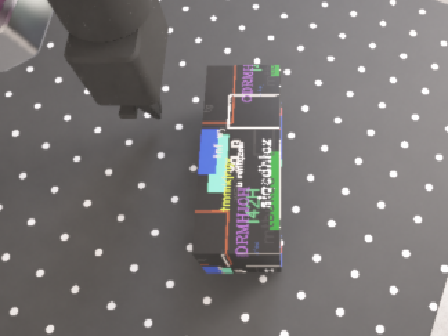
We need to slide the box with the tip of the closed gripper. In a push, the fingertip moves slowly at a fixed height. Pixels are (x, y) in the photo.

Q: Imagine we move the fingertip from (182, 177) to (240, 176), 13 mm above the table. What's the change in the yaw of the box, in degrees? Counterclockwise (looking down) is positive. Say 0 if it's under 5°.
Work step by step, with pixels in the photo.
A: In the photo, it goes mostly right.
The center of mass is at (243, 167). Projected to the push's height, it's at (245, 174).
The push's line passes through the center of mass.
Pushing right, through the center of mass, slides it with almost no turn.
Answer: 0
